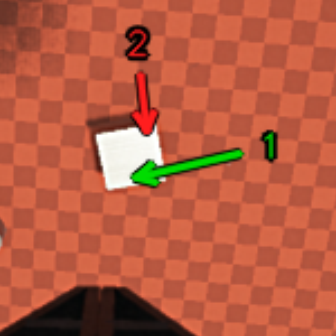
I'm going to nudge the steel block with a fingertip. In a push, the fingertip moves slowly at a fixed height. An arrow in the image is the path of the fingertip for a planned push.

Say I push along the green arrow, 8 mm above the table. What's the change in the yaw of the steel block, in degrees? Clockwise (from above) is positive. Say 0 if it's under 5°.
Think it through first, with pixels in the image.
The push goes from (239, 153) to (136, 177).
In the image, it goes mostly left.
The center of mass is at (130, 151).
The push's line passes below the center of mass.
Pushing left, below the center of mass, turns it clockwise.
Answer: 34
